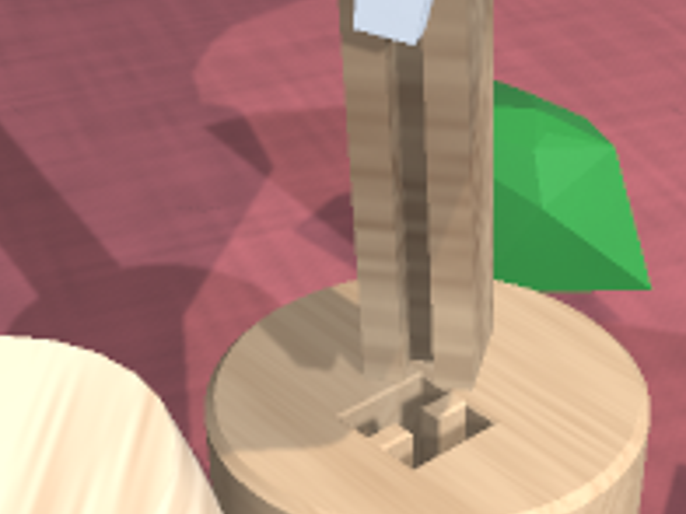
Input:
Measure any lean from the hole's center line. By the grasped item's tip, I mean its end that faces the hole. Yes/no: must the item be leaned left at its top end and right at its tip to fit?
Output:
no
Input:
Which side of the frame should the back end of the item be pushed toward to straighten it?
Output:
Right
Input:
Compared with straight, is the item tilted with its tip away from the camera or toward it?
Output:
It's tilted with its tip away from the camera.
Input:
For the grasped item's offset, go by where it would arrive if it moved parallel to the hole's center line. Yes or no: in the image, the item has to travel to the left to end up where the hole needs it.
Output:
Yes
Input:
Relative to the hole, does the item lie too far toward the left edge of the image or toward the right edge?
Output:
It lies too far toward the right edge.
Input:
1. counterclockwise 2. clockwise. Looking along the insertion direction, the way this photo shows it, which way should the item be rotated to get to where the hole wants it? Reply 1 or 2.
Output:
2
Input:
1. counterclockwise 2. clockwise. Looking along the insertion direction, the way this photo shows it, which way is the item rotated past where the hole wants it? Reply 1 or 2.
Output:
1
